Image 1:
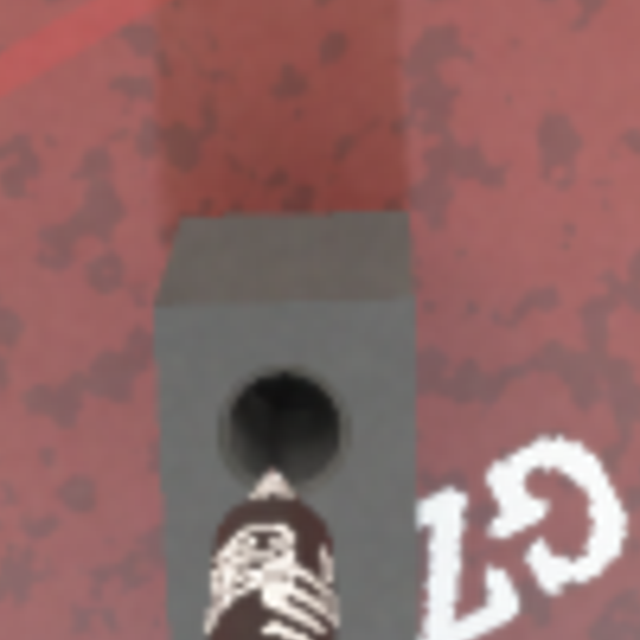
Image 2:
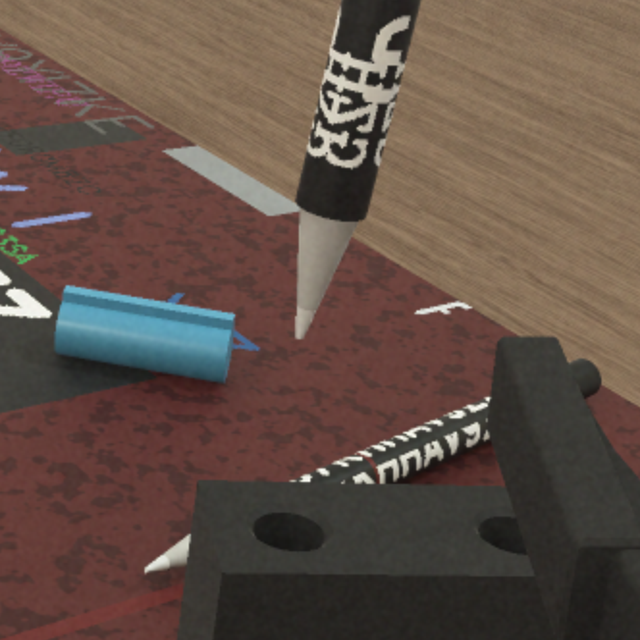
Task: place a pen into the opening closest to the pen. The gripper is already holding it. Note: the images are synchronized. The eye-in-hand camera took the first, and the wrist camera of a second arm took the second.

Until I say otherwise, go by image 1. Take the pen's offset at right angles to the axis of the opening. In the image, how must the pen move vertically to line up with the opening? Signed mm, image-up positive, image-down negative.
-3 mm
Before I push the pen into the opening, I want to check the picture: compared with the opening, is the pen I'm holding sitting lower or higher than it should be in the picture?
higher
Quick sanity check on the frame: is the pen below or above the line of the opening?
Above
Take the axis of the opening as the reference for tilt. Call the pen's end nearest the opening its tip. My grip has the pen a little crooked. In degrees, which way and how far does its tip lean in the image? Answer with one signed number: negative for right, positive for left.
2°
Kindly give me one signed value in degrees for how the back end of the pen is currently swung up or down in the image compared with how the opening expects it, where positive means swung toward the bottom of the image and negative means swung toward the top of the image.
+5°
